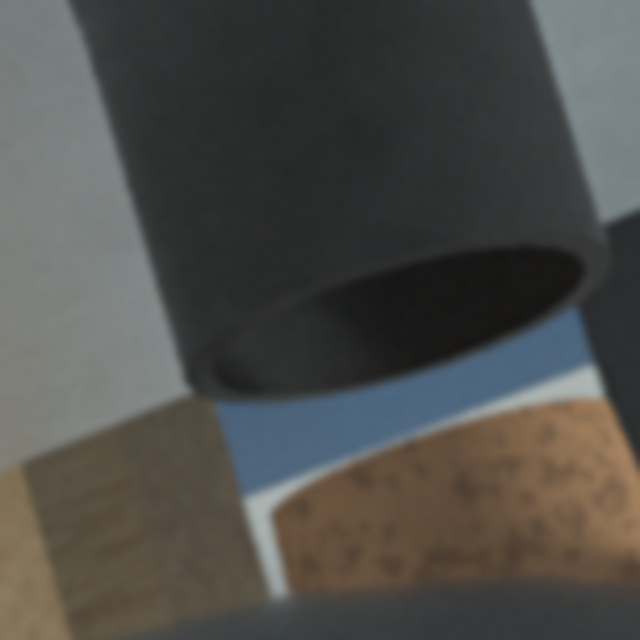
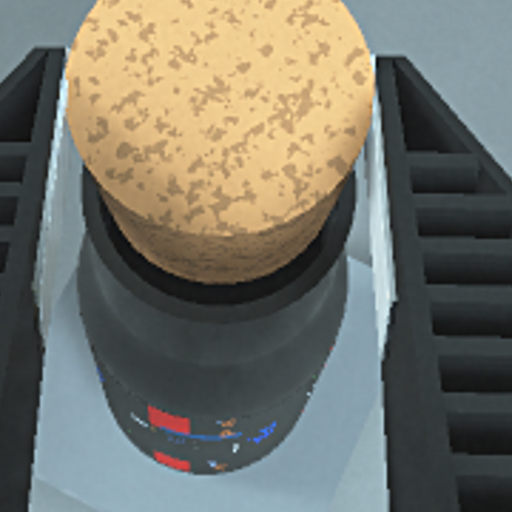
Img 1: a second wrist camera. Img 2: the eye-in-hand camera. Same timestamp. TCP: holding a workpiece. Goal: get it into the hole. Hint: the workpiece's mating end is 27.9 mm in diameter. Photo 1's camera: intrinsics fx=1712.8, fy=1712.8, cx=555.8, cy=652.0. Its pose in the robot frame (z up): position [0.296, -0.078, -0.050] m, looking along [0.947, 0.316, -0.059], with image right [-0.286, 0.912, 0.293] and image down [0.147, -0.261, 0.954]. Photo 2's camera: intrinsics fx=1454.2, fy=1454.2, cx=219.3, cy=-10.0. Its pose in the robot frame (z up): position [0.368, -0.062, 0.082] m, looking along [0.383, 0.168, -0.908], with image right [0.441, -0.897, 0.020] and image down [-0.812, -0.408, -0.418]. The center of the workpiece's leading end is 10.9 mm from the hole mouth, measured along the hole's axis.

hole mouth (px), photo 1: x=401, y=325
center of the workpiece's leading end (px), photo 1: x=440, y=463
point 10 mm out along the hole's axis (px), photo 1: x=440, y=454
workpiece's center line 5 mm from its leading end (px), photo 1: x=462, y=529
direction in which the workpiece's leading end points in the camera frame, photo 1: [-0.32, -0.95, 0.05]
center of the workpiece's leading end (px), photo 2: x=220, y=168
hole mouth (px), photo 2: x=219, y=185
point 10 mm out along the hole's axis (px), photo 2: x=220, y=158
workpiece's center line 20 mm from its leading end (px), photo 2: x=219, y=103
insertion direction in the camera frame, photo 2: [-0.02, 0.42, 0.91]
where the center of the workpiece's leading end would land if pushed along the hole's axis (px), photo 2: x=218, y=197
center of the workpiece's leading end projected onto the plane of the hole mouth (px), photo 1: x=397, y=321

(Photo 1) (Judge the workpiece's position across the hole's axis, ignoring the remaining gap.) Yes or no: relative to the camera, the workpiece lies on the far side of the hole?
No

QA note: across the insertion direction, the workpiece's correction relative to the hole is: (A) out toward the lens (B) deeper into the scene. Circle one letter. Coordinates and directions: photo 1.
B

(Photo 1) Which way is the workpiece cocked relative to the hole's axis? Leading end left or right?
left

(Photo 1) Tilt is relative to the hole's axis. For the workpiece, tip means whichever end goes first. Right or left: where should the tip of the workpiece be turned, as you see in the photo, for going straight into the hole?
right

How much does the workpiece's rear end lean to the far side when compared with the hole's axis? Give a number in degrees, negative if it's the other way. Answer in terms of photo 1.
1
